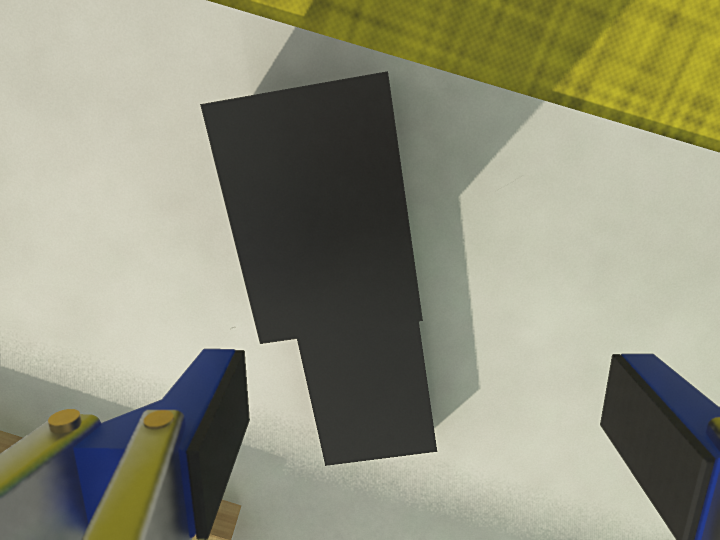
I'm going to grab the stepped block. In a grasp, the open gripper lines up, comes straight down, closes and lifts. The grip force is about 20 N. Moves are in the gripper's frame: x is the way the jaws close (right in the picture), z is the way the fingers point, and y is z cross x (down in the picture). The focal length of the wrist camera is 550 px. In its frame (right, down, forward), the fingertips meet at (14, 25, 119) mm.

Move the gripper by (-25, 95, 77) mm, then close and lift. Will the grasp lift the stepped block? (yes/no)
no

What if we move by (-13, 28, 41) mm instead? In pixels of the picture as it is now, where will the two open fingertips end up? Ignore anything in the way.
(237, 394) and (492, 397)

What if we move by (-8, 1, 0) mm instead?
(210, 390) and (565, 395)

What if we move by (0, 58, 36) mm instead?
(283, 487) and (529, 490)

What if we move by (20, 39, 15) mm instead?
(343, 483) and (636, 488)

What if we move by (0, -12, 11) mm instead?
(254, 314) and (594, 317)

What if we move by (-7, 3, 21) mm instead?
(240, 350) and (543, 354)

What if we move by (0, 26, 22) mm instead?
(271, 426) and (556, 430)

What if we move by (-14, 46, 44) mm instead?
(240, 438) and (481, 442)
